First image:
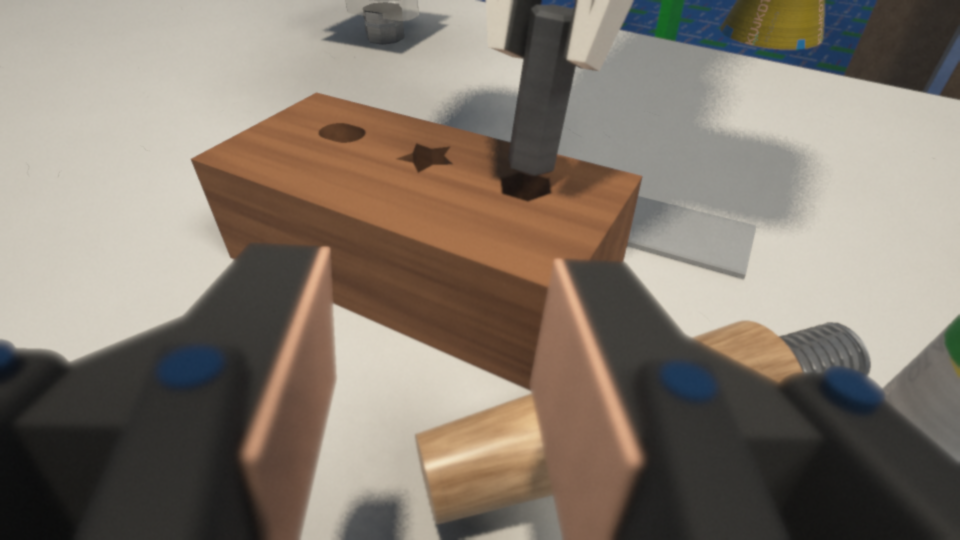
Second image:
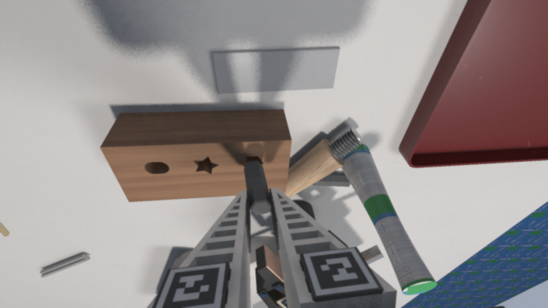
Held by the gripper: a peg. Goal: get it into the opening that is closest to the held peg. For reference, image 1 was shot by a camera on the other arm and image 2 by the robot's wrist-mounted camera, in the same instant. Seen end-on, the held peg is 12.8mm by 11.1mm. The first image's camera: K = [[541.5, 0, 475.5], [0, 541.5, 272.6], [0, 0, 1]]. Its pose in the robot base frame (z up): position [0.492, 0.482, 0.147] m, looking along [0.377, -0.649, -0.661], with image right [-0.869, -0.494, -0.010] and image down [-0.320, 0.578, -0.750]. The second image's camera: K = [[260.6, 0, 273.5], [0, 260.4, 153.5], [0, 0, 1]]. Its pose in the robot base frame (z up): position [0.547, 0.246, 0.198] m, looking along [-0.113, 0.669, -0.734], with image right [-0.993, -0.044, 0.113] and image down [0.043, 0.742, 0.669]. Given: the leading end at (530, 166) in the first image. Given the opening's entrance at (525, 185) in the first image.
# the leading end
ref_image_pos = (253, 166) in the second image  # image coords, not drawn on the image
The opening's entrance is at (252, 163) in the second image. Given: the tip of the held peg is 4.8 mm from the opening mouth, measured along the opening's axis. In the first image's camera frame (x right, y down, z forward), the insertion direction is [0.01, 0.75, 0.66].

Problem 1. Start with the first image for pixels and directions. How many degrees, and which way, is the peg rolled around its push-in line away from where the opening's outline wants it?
4° counterclockwise.
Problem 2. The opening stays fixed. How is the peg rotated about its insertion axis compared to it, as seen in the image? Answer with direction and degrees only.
counterclockwise 4 degrees
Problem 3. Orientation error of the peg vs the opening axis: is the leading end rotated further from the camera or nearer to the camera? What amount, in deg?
Nearer, 5°
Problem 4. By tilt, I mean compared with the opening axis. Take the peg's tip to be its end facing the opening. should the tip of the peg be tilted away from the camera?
yes
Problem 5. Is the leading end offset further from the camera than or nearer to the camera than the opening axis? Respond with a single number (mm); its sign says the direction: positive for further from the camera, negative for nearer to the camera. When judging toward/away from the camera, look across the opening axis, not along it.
1.3
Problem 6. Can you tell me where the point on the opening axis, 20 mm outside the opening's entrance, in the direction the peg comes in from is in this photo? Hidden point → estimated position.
(529, 113)
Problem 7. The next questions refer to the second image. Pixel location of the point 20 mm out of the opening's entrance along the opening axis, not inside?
(254, 185)
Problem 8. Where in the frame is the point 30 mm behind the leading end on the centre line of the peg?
(259, 198)
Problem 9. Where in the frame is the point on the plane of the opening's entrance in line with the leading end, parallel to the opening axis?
(252, 161)
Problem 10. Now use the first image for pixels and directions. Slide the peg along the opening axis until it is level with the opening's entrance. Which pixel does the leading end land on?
(529, 182)
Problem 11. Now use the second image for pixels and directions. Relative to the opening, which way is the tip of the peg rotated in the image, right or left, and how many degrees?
Left, 4 degrees
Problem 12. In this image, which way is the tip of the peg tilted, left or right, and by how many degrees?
Left, 4 degrees
